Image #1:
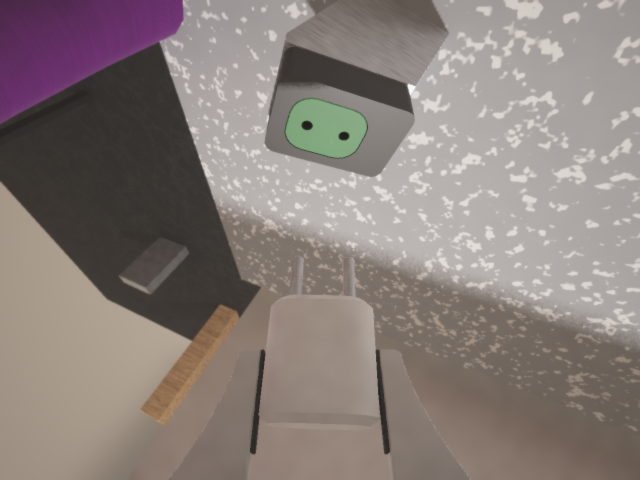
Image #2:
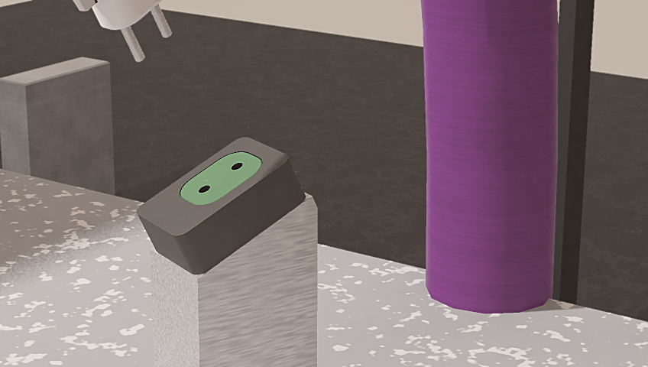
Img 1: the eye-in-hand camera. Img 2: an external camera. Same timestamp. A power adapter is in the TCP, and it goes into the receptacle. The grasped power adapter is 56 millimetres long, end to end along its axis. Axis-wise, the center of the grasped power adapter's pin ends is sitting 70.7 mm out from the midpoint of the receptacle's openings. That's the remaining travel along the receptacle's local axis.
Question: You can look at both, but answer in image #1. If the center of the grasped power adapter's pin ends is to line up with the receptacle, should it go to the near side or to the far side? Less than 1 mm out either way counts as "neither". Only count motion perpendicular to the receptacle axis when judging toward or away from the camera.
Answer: near side
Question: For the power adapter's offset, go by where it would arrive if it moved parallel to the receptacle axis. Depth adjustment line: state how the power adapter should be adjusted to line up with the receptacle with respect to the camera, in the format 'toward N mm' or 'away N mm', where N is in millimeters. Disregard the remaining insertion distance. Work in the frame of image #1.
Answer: toward 2.2 mm
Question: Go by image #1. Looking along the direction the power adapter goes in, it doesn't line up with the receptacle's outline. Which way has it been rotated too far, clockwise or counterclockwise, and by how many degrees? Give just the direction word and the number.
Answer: counterclockwise 18
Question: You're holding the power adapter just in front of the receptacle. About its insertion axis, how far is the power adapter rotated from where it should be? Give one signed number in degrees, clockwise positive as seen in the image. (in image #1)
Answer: -18°
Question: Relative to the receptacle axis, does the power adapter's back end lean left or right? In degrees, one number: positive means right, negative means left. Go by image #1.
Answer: 0
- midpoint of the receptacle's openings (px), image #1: (325, 130)
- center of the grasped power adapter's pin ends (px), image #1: (323, 258)
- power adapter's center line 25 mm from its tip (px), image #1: (321, 322)
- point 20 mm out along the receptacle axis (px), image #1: (324, 159)
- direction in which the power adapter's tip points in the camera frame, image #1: [0.03, -0.83, 0.55]
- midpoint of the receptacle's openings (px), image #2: (220, 177)
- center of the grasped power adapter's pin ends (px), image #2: (154, 47)
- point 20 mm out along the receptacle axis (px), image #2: (203, 142)
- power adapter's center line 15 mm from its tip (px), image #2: (140, 18)
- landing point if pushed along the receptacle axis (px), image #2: (216, 177)
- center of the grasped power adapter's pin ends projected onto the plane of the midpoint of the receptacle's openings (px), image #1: (326, 134)
